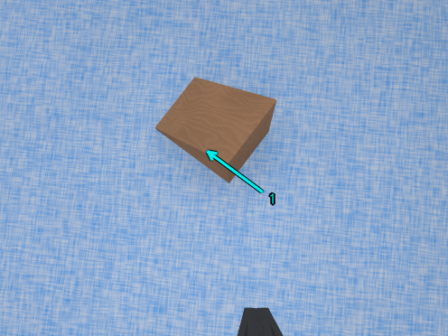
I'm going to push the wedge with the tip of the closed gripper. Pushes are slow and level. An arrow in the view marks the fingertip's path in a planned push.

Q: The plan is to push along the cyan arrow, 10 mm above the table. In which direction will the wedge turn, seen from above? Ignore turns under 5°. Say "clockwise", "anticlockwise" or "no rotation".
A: clockwise
